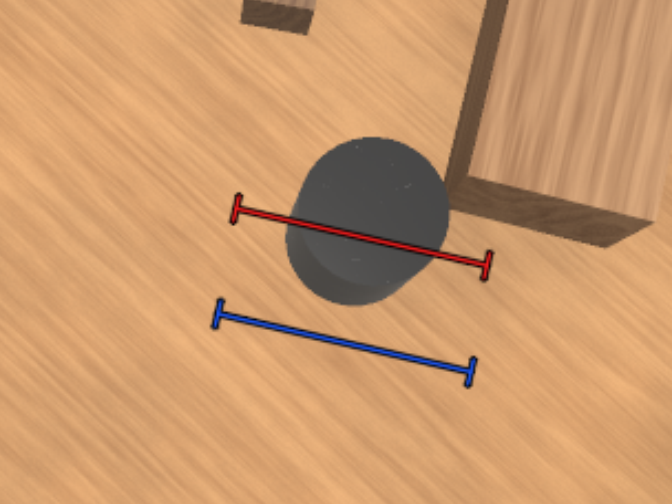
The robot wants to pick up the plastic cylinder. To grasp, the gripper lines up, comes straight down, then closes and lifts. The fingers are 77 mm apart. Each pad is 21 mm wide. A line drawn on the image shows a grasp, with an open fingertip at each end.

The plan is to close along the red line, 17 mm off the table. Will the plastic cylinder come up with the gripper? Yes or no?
Yes
